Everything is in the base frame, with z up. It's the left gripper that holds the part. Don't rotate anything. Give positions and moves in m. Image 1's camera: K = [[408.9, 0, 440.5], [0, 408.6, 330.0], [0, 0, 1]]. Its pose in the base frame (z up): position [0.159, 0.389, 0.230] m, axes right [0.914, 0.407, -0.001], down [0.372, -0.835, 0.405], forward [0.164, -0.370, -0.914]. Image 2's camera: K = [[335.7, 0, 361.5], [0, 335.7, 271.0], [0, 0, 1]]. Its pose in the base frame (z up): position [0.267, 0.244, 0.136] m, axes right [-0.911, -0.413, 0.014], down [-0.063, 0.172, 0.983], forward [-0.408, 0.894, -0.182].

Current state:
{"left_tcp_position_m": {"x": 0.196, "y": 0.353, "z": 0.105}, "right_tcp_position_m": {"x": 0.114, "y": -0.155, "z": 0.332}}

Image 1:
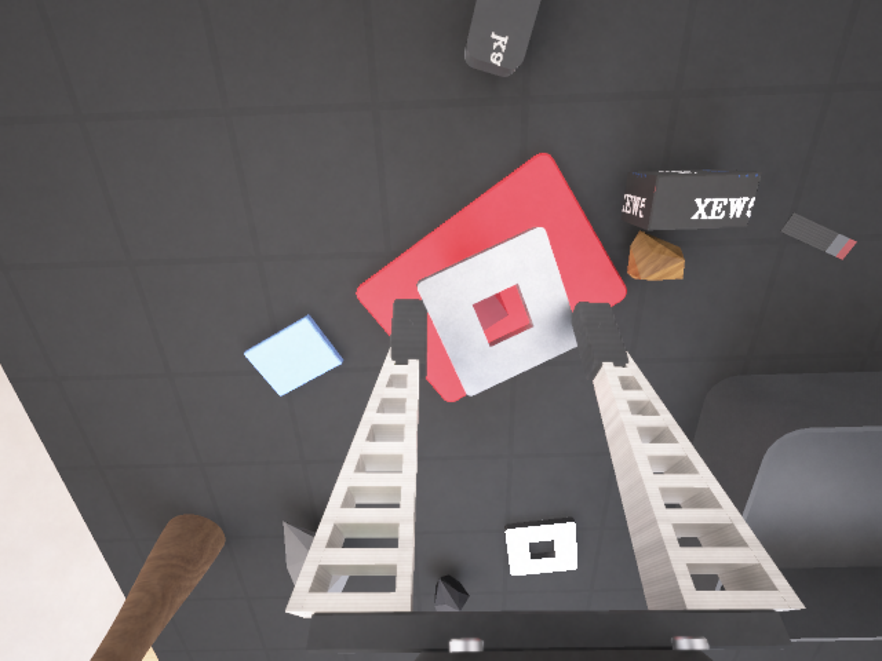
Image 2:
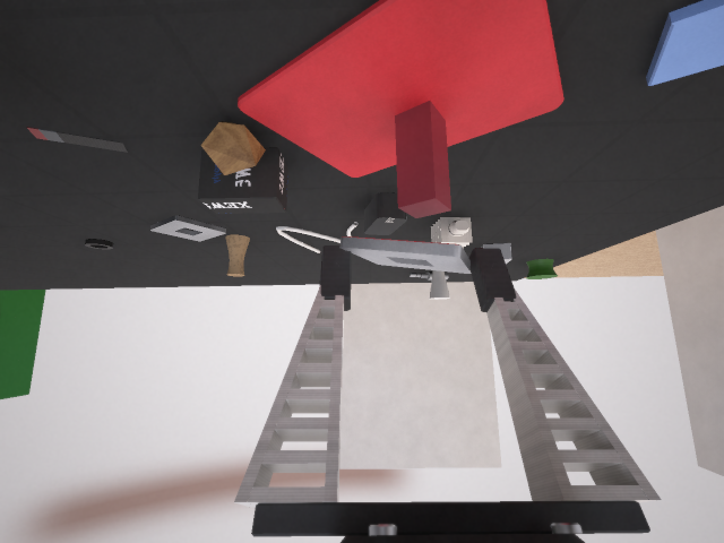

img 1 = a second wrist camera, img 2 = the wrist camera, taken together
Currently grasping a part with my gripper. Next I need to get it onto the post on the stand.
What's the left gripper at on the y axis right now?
0.353
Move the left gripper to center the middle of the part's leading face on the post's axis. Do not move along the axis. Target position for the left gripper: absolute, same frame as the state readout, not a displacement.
{"x": 0.194, "y": 0.346, "z": 0.105}
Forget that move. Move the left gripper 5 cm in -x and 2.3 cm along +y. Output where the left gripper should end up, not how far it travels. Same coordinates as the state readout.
{"x": 0.146, "y": 0.376, "z": 0.105}
